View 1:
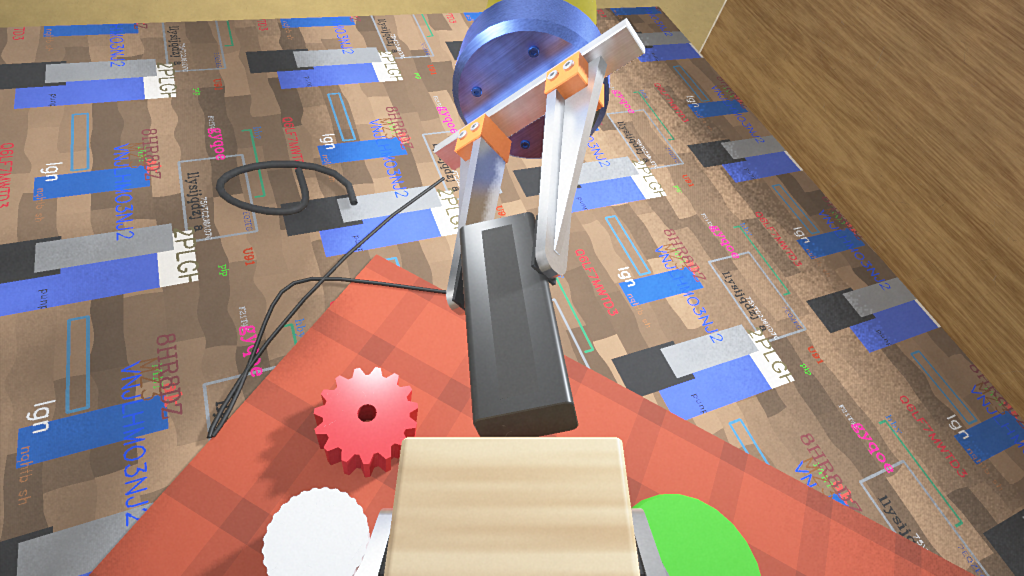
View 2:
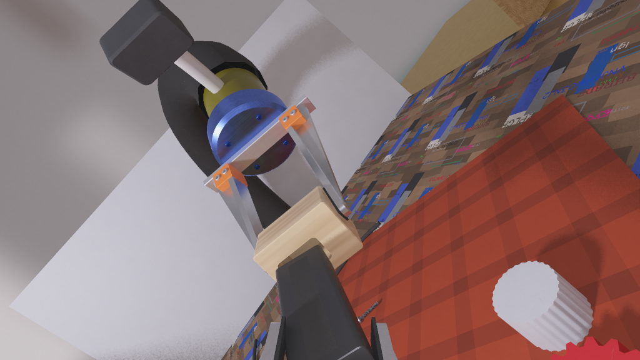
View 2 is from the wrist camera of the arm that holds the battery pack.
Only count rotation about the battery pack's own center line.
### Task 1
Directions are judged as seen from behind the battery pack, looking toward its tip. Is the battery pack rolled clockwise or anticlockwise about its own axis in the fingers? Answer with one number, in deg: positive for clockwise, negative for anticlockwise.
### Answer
-29
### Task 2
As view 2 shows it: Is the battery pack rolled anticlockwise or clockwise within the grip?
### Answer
anticlockwise
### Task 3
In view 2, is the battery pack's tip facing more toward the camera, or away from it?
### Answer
away
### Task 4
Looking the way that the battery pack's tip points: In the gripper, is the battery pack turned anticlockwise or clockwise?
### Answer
anticlockwise
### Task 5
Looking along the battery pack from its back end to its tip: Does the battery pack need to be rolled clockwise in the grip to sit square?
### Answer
yes
